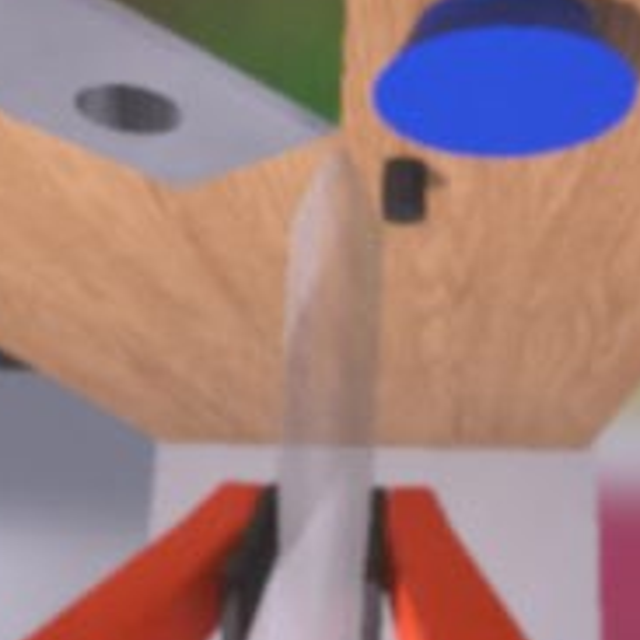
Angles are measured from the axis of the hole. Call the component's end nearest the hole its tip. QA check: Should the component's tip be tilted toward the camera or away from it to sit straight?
The tip should be tilted 5° away from the camera.
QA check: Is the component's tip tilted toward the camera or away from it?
The tip is tilted 5° toward the camera.
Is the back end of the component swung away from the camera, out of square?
Yes
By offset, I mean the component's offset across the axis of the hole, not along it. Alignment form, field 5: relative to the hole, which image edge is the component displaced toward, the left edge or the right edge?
Right edge
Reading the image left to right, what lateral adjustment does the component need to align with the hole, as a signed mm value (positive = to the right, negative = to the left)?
-33 mm
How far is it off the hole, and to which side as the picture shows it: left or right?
33 mm to the right
